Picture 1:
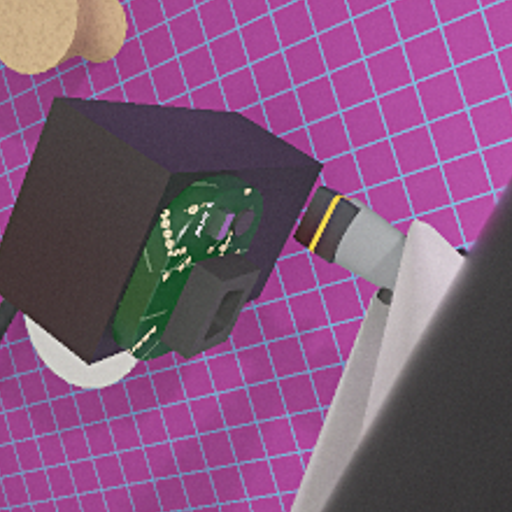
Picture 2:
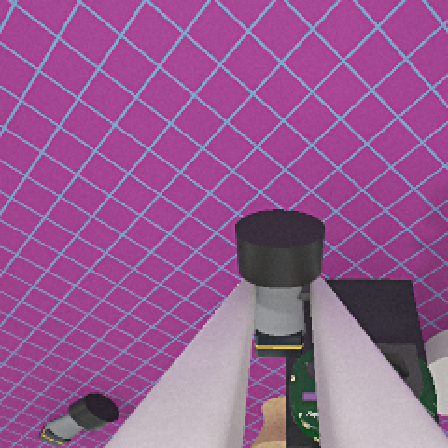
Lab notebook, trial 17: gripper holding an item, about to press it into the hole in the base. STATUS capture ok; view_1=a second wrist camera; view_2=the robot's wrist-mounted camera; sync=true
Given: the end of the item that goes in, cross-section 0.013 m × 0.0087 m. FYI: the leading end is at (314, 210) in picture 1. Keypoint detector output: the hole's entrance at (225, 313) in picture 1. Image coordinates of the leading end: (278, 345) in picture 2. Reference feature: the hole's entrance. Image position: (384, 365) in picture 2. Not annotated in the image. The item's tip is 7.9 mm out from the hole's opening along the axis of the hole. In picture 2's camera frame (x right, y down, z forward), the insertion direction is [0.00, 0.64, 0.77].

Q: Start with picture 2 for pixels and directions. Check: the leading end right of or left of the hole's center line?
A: Left
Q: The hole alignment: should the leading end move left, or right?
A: Right
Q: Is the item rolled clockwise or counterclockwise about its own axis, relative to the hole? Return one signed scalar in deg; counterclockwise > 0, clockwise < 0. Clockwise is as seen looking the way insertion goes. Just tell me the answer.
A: 0
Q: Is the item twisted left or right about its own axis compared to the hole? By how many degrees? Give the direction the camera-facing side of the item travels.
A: 0°
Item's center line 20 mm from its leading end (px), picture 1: (392, 262)
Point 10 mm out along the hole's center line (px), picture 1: (260, 338)
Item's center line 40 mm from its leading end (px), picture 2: (279, 238)
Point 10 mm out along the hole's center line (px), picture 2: (390, 343)
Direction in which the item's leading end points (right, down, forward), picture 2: [-0.01, 0.61, 0.79]
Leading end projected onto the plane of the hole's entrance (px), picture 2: (278, 362)
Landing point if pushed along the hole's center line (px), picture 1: (284, 191)
